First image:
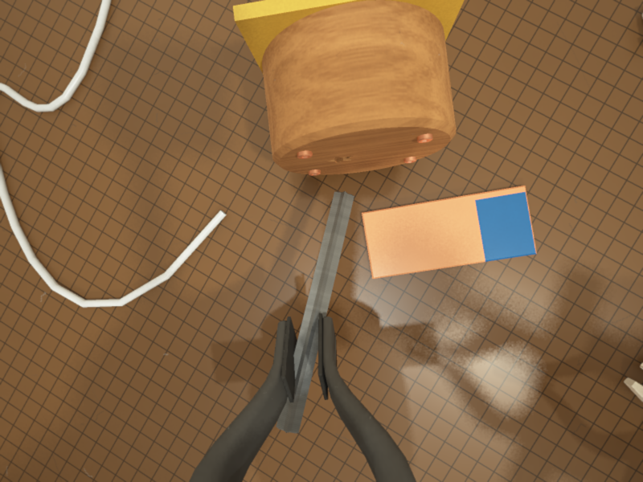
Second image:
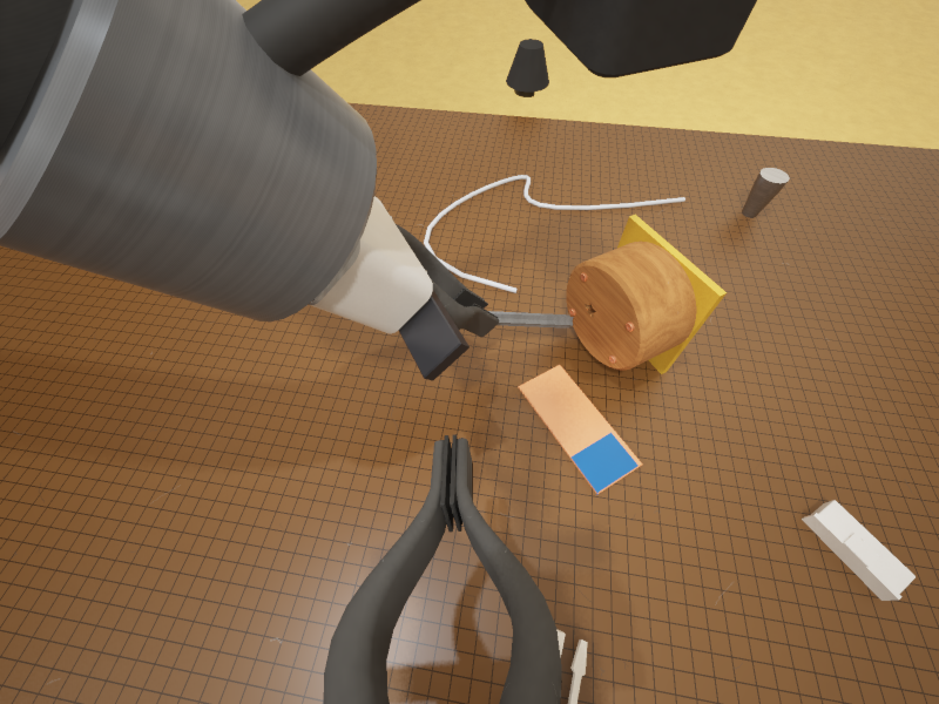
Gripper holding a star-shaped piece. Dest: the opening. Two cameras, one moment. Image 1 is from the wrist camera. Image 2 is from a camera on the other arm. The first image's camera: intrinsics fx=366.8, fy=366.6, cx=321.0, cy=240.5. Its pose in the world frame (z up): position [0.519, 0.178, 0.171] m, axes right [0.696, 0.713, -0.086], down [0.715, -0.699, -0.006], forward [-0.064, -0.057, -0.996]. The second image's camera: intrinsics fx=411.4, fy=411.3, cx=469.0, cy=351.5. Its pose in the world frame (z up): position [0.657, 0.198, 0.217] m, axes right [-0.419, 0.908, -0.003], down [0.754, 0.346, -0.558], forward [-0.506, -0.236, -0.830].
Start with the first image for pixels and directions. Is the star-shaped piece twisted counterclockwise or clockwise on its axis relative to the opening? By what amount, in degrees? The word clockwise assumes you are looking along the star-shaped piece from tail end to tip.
clockwise, 21°

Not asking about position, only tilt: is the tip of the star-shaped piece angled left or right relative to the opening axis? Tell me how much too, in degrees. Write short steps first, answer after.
Tip at (344, 193)
50 mm back along its center line: (312, 328)
If it were straight, that would be at (360, 327)
The difference has a component of 45.6 px left
At about 2.81 px/mm, that's 45.6 / 2.81 = 16.2 mm
Its tail end leans asin(16.2 / 50) = 19° that way, so its tip points right
Answer: right, 19°

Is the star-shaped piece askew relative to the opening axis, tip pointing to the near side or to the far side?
far side

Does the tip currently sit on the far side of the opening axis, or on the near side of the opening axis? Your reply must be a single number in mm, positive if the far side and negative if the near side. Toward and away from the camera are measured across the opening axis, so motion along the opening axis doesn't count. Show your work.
The first image: tip at (344, 193), opening at (340, 159)
The second image: tip at (571, 321), opening at (590, 310)
Let g be the gap along the axis, d the offset away from the first image's camera, and s the offset to the right in the first image
s ≈ -0.1 mm
In the first image it looks 12.6 mm out along the axis: 0.97 g + 0.22 d = 12.6
In the second image it looks 1.5 mm across the axis (down is positive): 0.48 d + 0.88 s = 1.5
Solving: g = 12.2 mm, d = 3.3 mm
Answer: 3.3
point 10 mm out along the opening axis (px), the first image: (344, 186)
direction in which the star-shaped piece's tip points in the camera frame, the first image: [0.24, -0.95, 0.22]
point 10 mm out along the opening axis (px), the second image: (575, 316)
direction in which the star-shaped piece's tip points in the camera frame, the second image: [0.96, 0.02, 0.27]
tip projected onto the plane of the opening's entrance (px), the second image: (588, 313)
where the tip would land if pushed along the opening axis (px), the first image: (340, 161)

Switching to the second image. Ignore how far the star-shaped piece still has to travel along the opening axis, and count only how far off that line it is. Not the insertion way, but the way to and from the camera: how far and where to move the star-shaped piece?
3.0 mm closer to the camera

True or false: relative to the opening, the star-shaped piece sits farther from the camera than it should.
True
